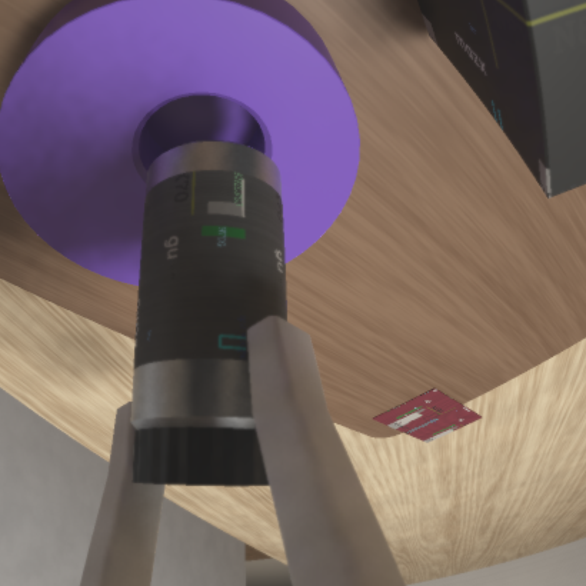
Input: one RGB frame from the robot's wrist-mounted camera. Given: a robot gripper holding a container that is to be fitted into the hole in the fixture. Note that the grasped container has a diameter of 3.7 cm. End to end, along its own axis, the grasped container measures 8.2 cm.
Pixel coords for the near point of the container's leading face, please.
[213, 139]

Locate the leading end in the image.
[213, 174]

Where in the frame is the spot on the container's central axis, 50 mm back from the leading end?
[211, 351]

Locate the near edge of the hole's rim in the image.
[200, 98]

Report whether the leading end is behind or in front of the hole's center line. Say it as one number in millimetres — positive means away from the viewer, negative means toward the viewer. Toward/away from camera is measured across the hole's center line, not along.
-4.5

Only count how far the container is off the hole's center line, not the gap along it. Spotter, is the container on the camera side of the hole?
Yes

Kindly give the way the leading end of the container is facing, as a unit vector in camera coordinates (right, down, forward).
[0.02, -0.93, 0.37]

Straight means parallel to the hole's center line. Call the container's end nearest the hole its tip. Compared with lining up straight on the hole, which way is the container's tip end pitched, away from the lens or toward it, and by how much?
Toward the lens, 19.5°

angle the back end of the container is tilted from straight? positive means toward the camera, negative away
-19.5°

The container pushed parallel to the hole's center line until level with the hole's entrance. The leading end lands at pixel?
[213, 141]

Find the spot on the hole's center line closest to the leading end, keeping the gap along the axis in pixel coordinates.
[201, 187]

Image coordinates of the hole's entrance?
[202, 153]

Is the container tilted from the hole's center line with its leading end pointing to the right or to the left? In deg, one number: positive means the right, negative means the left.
1.5

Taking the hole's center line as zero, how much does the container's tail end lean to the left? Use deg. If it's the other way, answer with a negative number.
1.5

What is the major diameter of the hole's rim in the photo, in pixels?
127 px

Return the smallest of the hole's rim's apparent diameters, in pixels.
103 px

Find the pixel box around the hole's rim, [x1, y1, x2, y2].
[138, 98, 265, 201]
